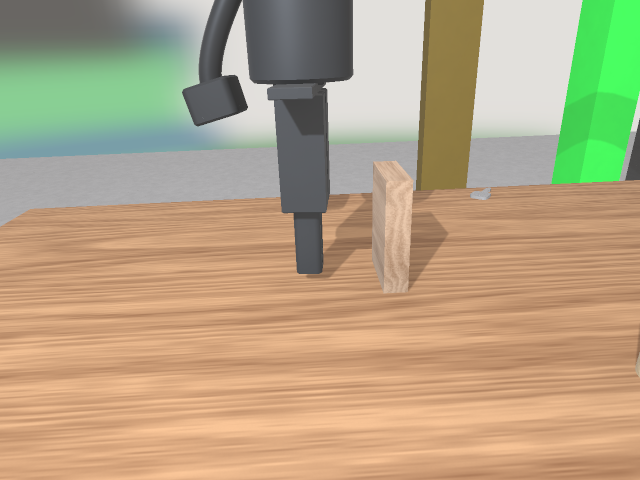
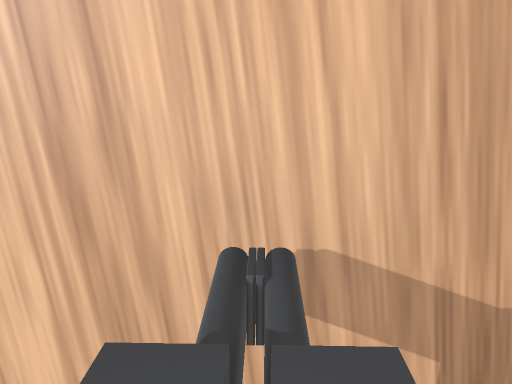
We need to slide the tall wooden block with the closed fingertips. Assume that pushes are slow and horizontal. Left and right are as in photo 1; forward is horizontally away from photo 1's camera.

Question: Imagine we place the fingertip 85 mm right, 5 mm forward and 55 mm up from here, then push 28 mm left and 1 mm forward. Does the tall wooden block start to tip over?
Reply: Yes
